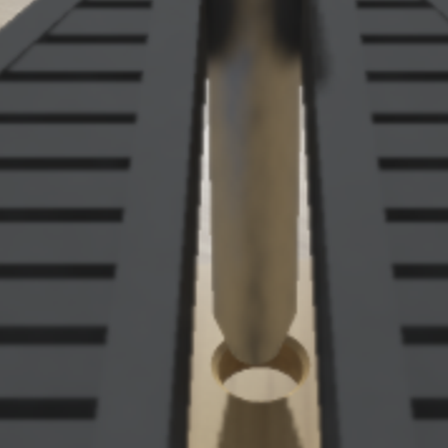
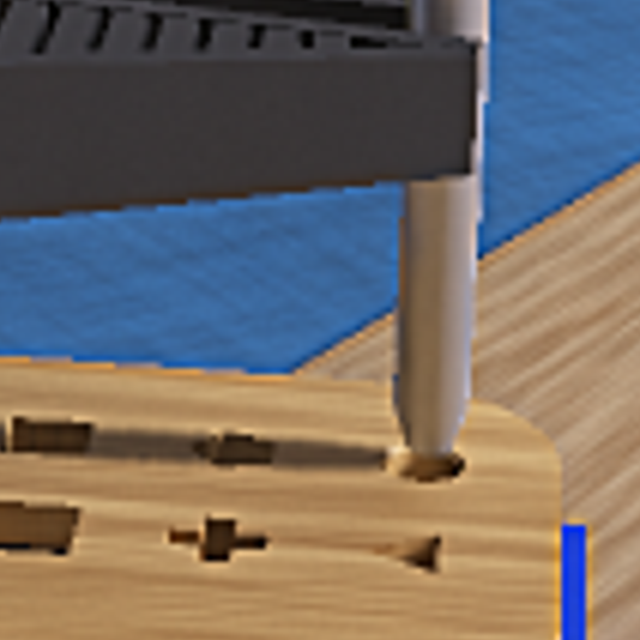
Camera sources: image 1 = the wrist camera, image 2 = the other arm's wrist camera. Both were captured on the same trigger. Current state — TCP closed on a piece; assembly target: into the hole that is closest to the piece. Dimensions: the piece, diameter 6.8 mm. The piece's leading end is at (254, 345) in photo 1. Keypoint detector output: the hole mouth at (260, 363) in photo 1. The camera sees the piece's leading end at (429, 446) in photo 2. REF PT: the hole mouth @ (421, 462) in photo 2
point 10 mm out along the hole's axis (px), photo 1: (260, 270)
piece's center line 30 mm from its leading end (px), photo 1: (254, 33)
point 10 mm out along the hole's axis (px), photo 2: (426, 359)
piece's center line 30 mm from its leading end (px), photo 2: (443, 125)
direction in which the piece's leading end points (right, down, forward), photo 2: [-0.09, 0.85, 0.52]
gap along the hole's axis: 1 mm
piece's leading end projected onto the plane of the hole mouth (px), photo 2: (428, 460)
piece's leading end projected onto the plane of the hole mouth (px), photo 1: (254, 358)
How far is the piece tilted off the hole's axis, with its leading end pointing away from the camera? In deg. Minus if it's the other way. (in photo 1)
0.4
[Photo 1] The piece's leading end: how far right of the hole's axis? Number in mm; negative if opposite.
0
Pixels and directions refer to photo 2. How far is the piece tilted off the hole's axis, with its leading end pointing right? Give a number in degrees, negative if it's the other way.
0.4
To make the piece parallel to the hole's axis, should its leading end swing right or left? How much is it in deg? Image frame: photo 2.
left, 0.4 degrees
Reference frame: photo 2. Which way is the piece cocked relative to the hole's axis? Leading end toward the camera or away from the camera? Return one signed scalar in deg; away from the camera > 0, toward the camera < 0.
-0.1
